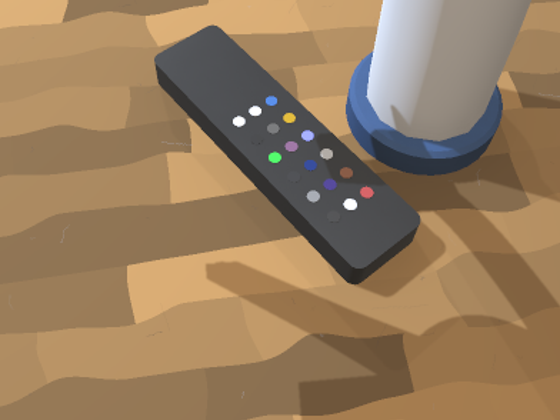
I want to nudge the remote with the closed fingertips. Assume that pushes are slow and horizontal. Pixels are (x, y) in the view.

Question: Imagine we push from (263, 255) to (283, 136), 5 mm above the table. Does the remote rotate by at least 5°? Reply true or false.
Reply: true
